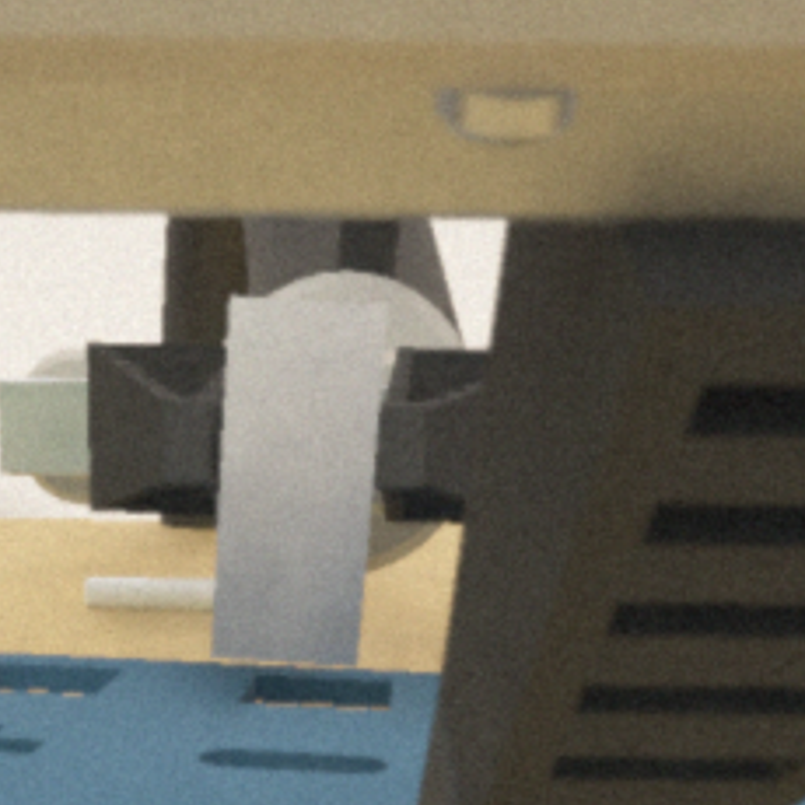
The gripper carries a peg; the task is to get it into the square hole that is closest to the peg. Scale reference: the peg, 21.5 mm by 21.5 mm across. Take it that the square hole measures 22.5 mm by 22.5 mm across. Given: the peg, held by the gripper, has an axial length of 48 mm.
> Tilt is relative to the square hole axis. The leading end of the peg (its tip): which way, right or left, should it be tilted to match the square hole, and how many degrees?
Right, 2°

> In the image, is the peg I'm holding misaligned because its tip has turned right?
No

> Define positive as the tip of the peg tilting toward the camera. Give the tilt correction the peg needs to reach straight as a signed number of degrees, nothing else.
-9

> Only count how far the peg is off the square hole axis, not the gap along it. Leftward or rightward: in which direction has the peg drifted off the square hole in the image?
Leftward
